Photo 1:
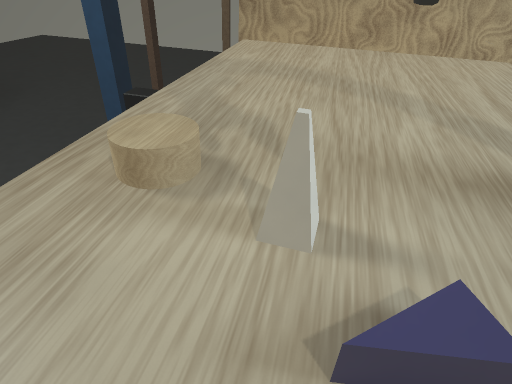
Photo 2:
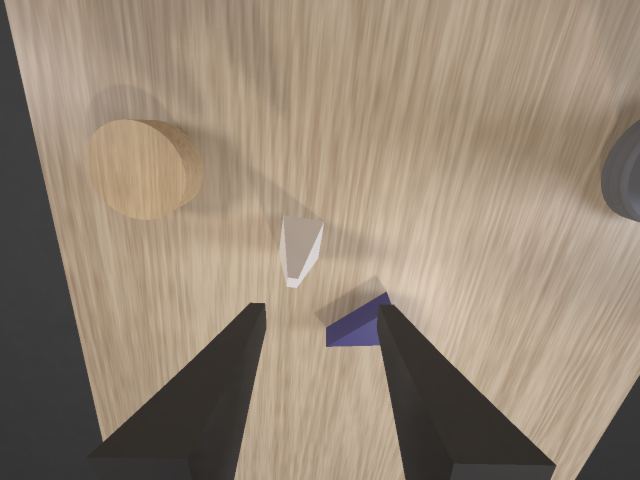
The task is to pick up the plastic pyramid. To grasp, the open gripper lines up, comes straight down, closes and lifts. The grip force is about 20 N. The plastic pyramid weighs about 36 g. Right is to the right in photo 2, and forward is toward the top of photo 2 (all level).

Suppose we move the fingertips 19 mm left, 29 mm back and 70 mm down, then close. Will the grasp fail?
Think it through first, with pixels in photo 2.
Open fingertips: [259, 291] and [331, 291]
Their height above the table: 60 mm
Way in: clear.
Between the pads: nothing. They close 4 mm to the side of it.
Answer: Yes.
